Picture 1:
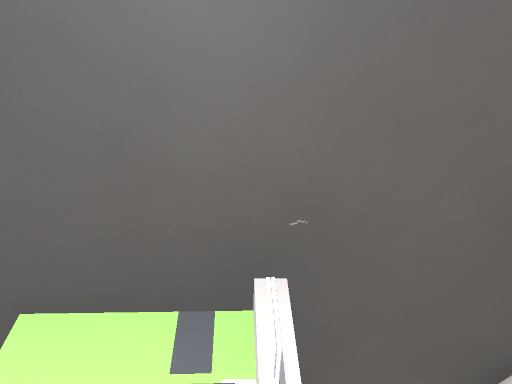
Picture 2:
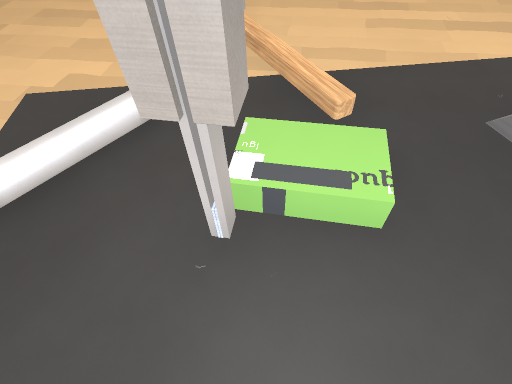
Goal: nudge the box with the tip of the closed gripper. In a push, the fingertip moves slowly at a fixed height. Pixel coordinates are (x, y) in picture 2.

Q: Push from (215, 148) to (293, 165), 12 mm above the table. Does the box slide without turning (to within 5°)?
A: Yes
